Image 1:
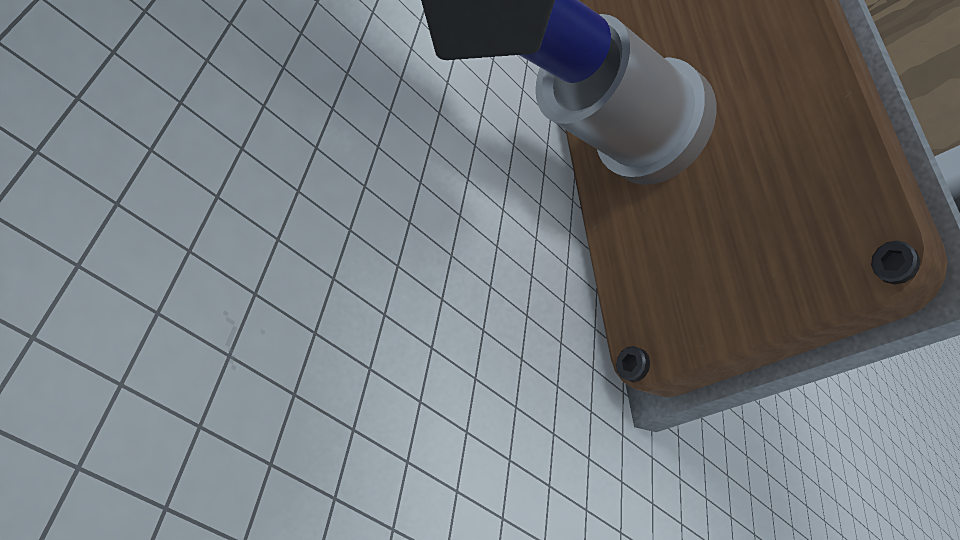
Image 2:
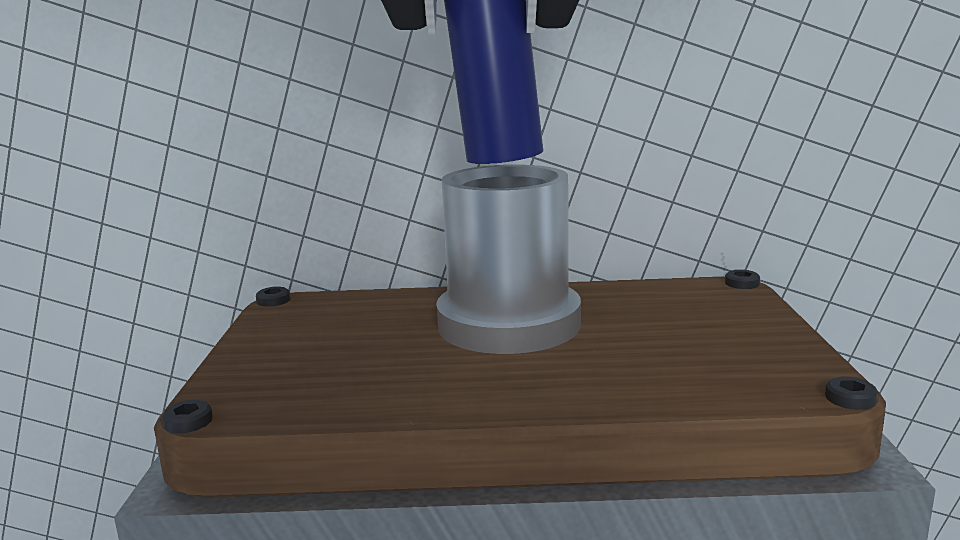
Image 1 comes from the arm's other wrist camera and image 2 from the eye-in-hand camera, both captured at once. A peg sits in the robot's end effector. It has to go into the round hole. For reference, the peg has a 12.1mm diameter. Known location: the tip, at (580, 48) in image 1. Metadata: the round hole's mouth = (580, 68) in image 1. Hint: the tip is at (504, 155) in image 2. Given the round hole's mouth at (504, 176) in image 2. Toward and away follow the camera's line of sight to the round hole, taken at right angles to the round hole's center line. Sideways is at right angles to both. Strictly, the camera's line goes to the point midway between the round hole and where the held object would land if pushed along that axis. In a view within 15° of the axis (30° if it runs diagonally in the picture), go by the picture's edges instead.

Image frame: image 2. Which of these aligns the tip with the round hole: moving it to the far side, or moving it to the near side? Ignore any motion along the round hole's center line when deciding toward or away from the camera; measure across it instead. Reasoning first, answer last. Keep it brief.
Image 2: tip at (504, 155), round hole at (504, 176)
Image 1: tip at (580, 48), round hole at (580, 68)
Let g be the gap along the axis, d the offset away from image 2's camera, and s the offset to the right in image 2
s ≈ 0.1 mm
In image 2 it looks 3.3 mm out along the axis: 0.98 g + 0.2 d = 3.3
In image 1 it looks -2.7 mm across the axis (down is positive): 0.85 d - 0.53 s = -2.7
Solving: g = 4.0 mm, d = -3.1 mm
Final answer: Far side
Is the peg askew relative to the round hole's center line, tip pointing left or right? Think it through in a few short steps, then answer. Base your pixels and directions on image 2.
Tip at (504, 155)
20 mm back along its center line: (488, 21)
If it were straight, that would be at (500, 20)
The difference has a component of 12.8 px left
At about 6.78 px/mm, that's 12.8 / 6.78 = 1.9 mm
Its back end leans asin(1.9 / 20) = 5° that way, so its tip points right
Final answer: Right
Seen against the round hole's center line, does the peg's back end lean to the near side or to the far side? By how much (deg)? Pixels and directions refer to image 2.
0 deg
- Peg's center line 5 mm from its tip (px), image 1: (562, 36)
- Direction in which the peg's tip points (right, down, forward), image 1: [0.68, 0.17, 0.72]
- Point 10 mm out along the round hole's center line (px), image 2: (502, 113)
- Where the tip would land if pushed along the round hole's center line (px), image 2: (505, 180)
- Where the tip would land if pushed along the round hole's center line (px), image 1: (594, 58)
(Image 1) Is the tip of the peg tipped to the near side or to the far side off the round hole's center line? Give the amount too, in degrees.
Far side, 5 deg
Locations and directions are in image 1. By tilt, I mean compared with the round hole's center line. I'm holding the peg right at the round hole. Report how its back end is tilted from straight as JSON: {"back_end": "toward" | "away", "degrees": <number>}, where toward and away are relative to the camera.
{"back_end": "toward", "degrees": 5}
